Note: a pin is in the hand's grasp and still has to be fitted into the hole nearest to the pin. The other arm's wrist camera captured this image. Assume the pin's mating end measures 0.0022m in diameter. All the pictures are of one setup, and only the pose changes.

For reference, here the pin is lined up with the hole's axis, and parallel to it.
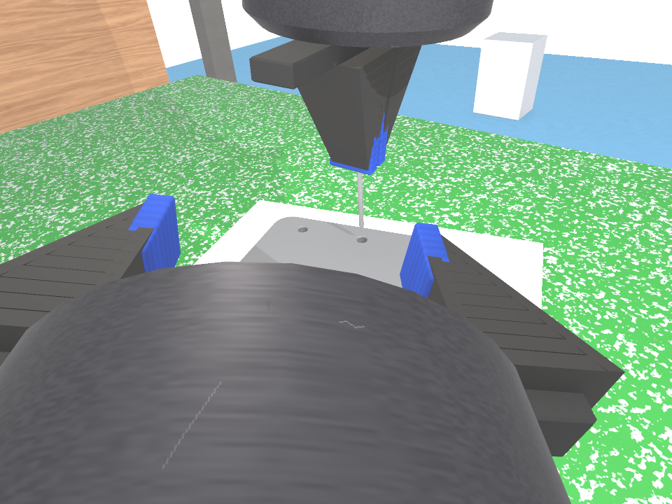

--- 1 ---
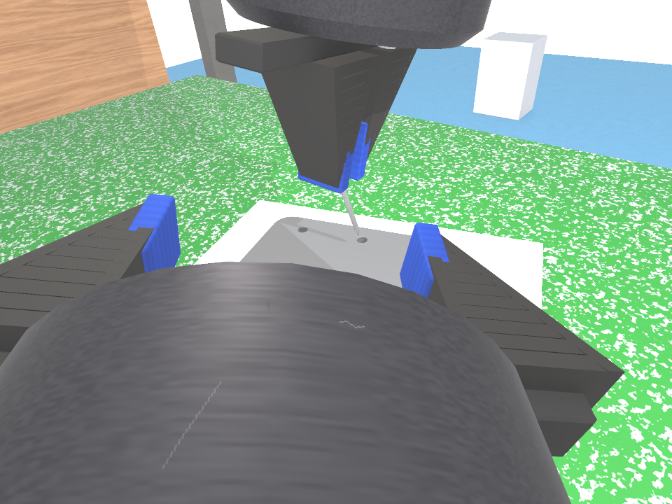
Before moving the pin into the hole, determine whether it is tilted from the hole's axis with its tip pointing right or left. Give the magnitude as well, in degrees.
12.4° right

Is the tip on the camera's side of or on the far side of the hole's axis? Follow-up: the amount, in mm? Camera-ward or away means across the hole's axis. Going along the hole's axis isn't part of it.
6 mm to the camera's side

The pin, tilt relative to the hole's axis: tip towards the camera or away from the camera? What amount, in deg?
9.5° away

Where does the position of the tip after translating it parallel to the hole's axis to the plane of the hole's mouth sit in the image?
x=359, y=248

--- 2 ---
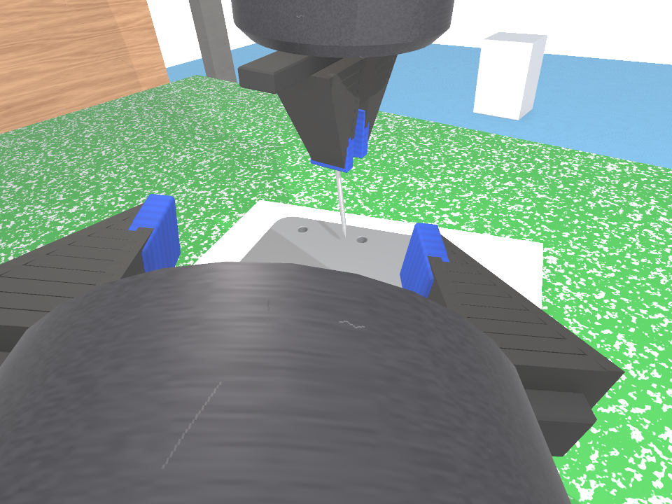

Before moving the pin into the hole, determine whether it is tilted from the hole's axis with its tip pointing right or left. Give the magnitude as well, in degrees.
3.6° right

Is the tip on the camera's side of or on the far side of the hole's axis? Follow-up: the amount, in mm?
2 mm to the camera's side

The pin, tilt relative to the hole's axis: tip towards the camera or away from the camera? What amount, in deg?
30.6° towards

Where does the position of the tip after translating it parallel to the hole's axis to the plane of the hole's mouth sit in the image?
x=345, y=242

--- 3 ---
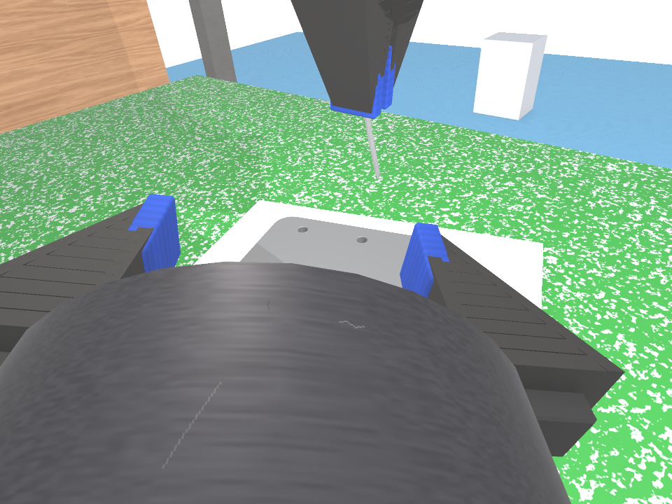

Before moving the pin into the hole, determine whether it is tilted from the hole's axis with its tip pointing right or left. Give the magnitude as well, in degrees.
8.8° right

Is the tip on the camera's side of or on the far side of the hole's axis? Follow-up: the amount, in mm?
7 mm to the far side

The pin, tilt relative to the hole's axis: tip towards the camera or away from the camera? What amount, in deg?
5.4° away

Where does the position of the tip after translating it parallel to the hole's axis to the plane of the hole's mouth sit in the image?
x=378, y=230

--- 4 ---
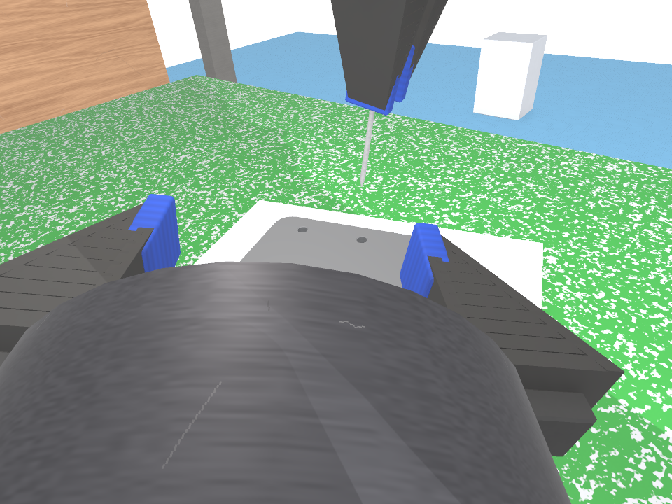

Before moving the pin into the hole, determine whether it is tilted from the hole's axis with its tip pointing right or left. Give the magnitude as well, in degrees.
10.2° left

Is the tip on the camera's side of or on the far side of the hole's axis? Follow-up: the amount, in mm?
1 mm to the camera's side

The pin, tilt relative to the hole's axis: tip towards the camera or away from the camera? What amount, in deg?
24.1° towards

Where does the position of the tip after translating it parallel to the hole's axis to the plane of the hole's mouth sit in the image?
x=363, y=240

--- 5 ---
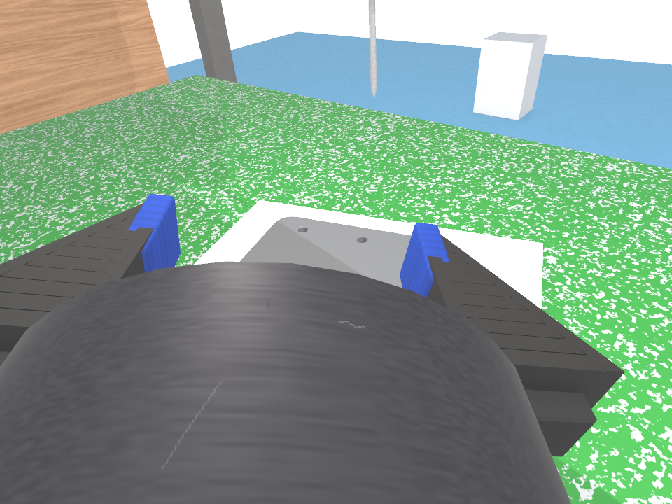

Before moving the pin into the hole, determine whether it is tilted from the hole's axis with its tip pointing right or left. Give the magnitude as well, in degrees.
0.5° right

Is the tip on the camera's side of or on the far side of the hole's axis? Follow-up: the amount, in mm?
4 mm to the camera's side

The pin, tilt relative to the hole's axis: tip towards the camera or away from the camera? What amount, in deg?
4.5° towards

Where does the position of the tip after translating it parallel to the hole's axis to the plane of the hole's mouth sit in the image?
x=375, y=243

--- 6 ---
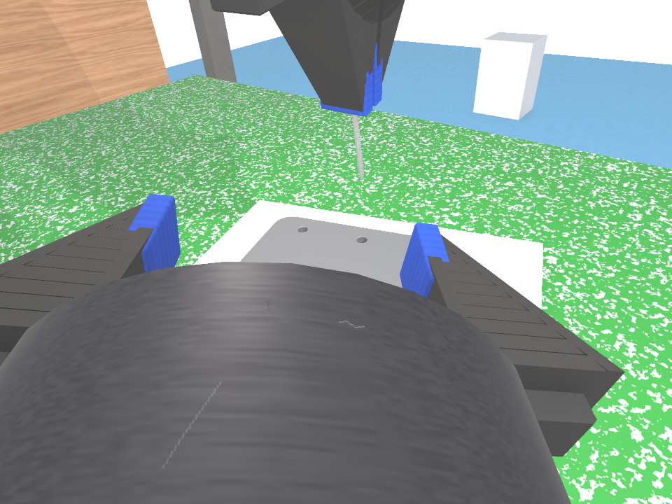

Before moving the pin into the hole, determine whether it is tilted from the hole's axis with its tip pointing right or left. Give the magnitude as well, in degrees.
4.0° right

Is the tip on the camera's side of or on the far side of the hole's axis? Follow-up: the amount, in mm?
1 mm to the far side

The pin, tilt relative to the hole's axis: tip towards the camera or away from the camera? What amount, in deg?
6.2° away

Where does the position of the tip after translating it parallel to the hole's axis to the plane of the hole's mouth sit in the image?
x=364, y=237

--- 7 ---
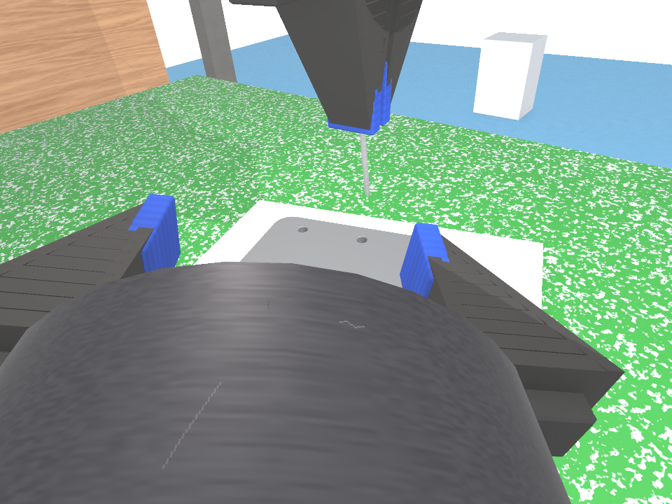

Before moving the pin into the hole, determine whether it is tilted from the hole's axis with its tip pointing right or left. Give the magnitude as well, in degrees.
2.5° right

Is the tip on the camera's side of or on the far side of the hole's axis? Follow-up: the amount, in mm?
2 mm to the camera's side

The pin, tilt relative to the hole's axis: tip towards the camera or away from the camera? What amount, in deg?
5.6° away

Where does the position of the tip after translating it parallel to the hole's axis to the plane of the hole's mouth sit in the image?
x=368, y=242
